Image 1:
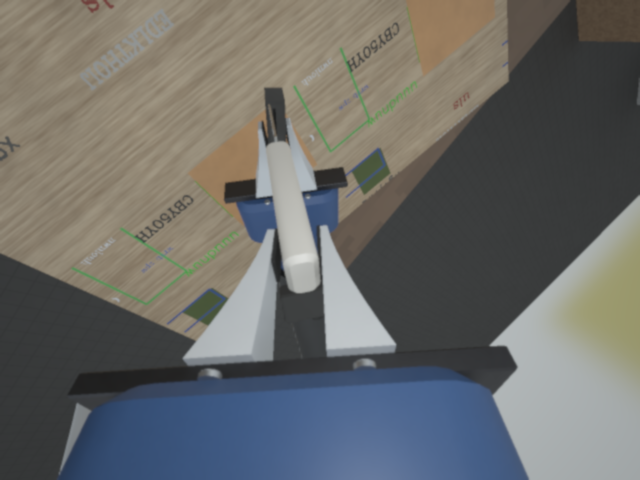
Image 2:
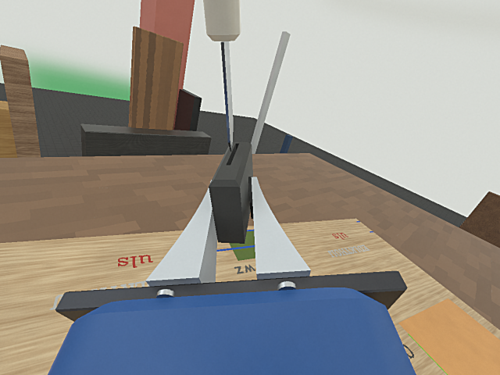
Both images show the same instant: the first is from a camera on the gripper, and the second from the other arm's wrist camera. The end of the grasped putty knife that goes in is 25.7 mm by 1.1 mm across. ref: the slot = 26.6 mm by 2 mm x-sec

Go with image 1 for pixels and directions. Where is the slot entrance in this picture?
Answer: x=275, y=129

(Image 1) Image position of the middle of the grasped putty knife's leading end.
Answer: x=271, y=119

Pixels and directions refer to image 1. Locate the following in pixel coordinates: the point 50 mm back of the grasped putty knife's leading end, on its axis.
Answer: x=280, y=163

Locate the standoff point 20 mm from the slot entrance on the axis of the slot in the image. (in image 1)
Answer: x=276, y=142

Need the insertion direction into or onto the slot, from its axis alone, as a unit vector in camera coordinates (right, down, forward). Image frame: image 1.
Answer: [-0.16, -0.66, 0.73]

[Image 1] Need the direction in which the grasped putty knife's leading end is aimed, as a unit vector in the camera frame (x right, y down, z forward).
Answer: [-0.20, -0.73, 0.66]

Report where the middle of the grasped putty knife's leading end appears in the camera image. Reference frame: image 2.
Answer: x=231, y=145

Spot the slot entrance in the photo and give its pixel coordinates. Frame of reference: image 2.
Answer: x=233, y=153

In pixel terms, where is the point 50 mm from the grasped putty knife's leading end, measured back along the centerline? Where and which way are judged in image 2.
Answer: x=224, y=25

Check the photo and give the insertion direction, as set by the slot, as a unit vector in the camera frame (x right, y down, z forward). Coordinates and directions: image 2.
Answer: [0.05, 0.85, 0.52]

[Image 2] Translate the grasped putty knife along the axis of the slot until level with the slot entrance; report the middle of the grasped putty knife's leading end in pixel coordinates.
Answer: x=231, y=147

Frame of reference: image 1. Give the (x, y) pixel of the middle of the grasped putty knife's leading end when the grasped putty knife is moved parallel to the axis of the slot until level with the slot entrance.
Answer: x=271, y=118

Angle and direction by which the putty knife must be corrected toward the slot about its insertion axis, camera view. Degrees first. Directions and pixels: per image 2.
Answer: 6.5° clockwise

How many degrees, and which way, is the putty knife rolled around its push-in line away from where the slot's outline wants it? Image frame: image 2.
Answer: 6.5° counterclockwise.

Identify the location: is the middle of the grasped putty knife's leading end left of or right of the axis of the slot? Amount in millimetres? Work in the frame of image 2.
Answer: left, 0.5 mm

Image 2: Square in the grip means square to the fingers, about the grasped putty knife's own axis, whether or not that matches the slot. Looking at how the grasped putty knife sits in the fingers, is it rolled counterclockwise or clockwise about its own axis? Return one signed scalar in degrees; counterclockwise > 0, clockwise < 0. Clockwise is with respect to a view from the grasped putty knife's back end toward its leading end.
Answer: -0.7

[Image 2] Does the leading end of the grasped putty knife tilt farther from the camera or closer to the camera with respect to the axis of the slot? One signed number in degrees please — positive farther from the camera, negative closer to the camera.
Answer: 6.1

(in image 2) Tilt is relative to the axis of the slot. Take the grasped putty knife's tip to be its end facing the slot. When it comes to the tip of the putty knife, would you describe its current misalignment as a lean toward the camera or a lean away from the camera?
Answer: Away

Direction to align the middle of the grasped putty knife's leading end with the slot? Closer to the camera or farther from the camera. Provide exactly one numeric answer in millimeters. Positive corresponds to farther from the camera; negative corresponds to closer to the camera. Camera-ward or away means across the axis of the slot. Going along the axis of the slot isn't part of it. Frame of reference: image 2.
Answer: -7.2

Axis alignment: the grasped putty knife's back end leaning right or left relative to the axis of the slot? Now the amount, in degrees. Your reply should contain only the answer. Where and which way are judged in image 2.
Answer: right, 1.8°

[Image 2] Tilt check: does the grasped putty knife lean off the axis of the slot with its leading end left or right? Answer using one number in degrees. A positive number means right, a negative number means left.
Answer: -1.8

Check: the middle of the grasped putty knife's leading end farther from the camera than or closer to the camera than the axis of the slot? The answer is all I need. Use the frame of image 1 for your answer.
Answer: closer
